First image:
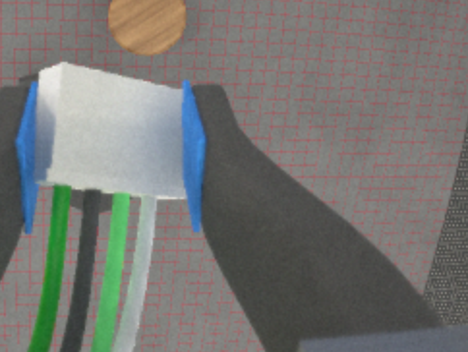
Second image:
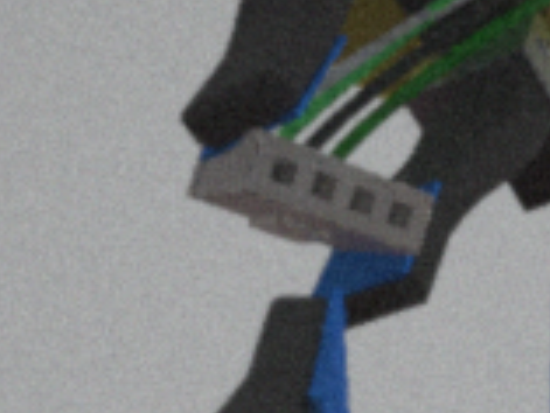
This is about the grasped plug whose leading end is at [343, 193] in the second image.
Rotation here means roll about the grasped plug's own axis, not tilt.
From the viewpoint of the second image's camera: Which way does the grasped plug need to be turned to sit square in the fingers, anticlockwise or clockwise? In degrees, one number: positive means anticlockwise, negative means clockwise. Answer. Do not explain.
-32

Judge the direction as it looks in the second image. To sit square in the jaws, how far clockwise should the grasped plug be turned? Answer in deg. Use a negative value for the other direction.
32

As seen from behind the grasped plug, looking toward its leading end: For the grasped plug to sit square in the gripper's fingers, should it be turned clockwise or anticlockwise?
Anticlockwise
